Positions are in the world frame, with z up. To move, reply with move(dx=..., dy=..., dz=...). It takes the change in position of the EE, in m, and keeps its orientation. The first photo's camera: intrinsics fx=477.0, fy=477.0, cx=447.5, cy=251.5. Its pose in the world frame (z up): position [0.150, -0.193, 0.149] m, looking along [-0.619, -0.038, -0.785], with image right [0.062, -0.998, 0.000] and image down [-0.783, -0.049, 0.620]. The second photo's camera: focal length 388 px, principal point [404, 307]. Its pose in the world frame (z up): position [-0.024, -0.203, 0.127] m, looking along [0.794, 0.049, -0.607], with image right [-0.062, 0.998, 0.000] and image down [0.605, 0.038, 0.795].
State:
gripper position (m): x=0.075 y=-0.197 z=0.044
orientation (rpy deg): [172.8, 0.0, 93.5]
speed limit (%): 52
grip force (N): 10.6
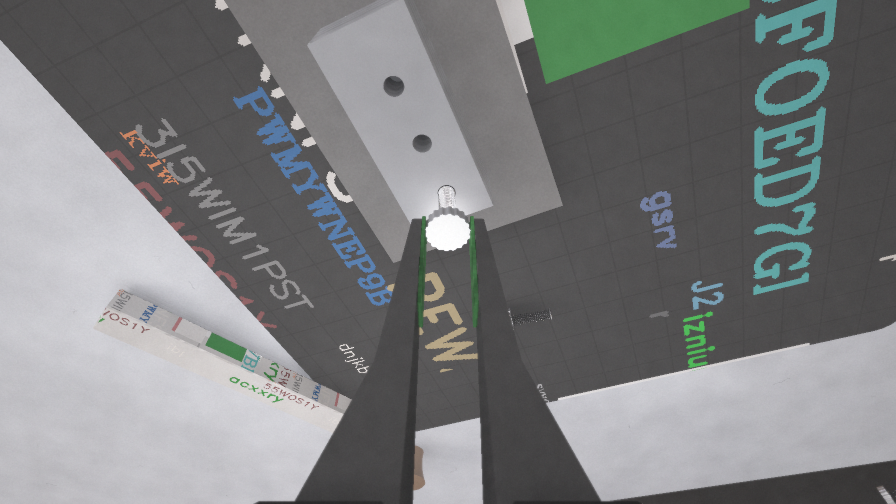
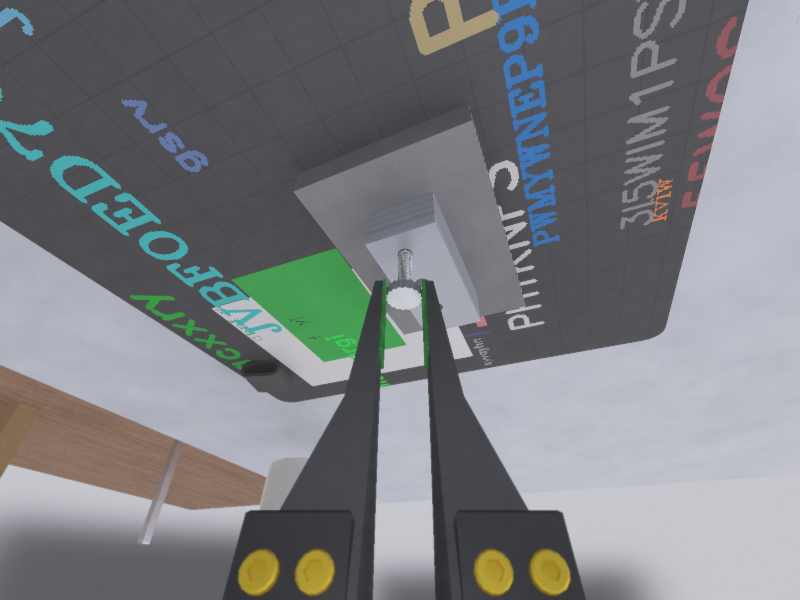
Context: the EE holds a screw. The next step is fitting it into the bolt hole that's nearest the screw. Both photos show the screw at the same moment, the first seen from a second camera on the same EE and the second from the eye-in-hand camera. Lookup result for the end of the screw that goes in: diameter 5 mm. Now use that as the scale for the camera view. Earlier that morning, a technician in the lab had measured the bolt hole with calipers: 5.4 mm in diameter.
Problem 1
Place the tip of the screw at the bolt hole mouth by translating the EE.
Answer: move(dx=0.000, dy=0.000, dz=0.000)
